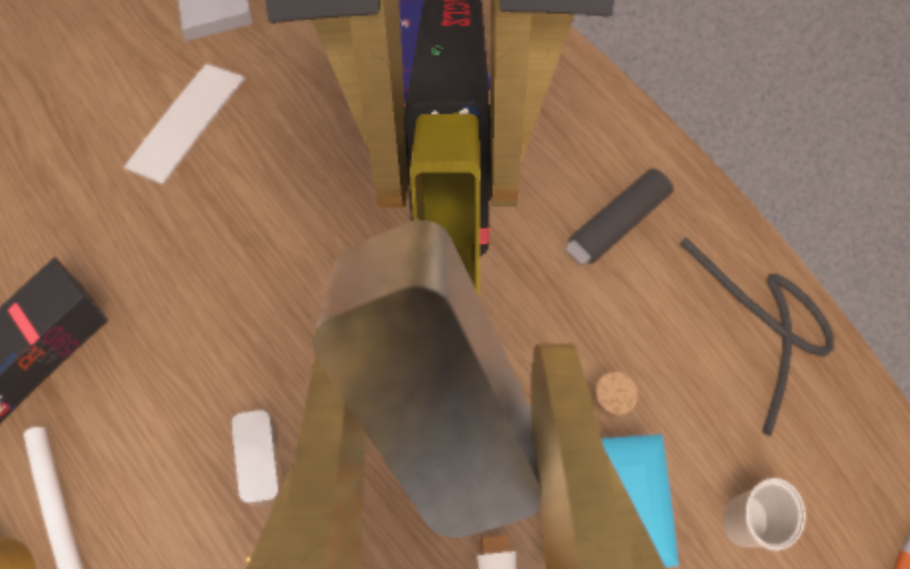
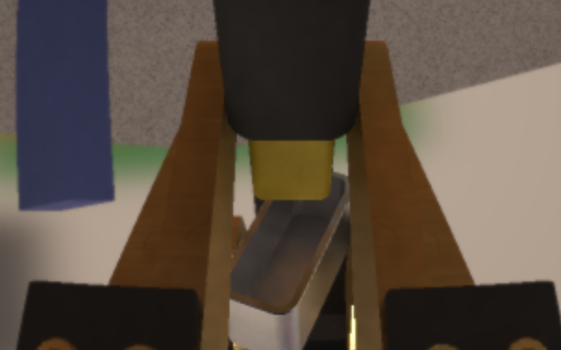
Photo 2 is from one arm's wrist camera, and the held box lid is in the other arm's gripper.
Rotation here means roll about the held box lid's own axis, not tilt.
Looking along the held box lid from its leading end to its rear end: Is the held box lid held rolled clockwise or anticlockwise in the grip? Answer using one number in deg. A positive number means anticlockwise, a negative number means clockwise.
-22.0
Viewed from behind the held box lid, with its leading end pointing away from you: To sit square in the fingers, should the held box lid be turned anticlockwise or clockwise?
Clockwise
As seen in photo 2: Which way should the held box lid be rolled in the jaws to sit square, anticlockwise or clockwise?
Anticlockwise
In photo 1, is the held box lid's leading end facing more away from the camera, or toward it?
Away
